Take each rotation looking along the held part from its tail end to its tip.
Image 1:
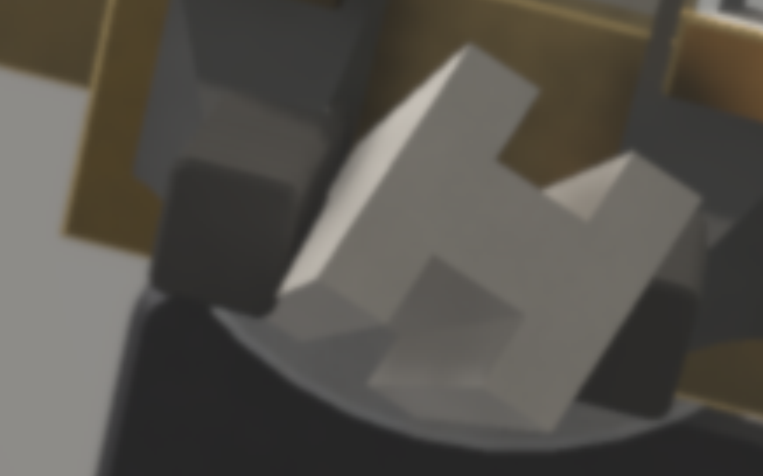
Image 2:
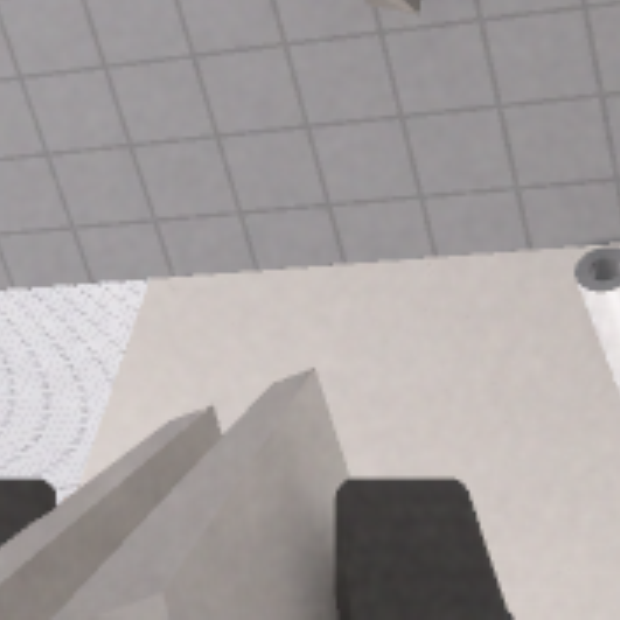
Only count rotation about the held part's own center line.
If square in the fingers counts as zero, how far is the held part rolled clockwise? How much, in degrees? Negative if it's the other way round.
-18
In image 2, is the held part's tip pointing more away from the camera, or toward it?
away
